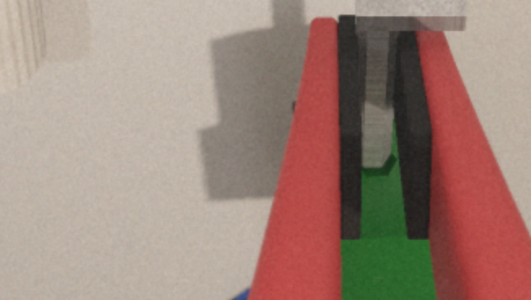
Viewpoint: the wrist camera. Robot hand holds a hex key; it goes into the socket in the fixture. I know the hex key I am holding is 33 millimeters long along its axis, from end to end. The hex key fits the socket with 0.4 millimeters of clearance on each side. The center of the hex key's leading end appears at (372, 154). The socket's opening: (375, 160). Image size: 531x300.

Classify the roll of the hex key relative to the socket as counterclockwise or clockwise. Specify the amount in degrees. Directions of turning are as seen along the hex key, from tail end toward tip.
3° clockwise

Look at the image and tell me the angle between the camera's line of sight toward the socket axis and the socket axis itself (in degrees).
35

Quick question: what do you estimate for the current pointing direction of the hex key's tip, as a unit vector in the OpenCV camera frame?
[0.00, 0.69, 0.72]

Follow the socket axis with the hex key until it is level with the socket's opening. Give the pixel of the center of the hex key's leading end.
(371, 160)
